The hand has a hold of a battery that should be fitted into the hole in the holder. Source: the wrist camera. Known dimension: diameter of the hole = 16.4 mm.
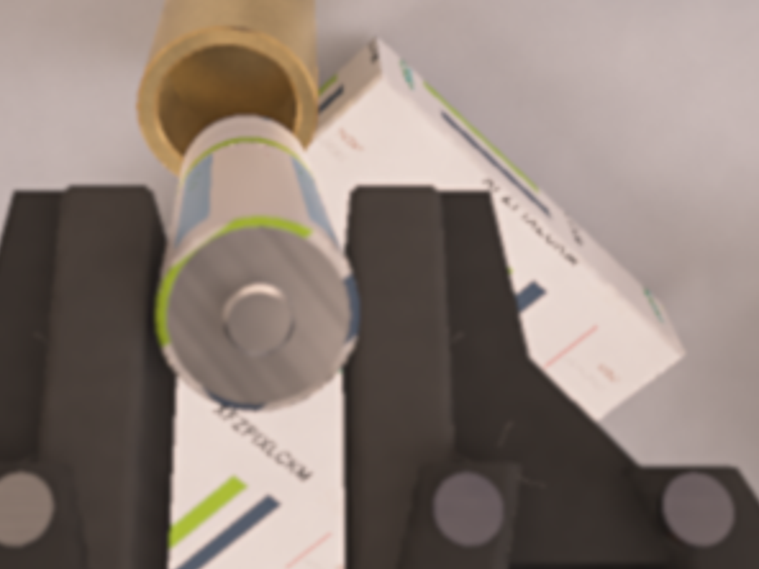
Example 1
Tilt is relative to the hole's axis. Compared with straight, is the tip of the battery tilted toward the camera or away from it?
The tip is tilted 17° away from the camera.

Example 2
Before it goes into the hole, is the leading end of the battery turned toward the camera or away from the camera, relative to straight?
away

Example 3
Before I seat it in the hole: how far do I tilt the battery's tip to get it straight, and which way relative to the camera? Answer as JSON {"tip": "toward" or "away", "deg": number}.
{"tip": "toward", "deg": 17}

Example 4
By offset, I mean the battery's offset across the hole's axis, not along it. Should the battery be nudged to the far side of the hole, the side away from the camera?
No

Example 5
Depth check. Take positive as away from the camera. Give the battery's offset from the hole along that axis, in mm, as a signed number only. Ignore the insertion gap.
+3.1

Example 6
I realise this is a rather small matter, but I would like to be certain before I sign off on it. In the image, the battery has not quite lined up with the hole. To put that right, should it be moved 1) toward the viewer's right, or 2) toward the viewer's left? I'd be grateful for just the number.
2

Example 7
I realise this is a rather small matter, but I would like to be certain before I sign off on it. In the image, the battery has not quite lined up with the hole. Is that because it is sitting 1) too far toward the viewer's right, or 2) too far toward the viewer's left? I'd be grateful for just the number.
1

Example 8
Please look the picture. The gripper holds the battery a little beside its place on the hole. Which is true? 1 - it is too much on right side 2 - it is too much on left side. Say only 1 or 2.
1

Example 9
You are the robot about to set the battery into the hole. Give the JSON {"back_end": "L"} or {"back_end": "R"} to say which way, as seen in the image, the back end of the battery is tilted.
{"back_end": "R"}

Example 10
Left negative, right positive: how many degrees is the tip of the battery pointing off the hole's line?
-2°
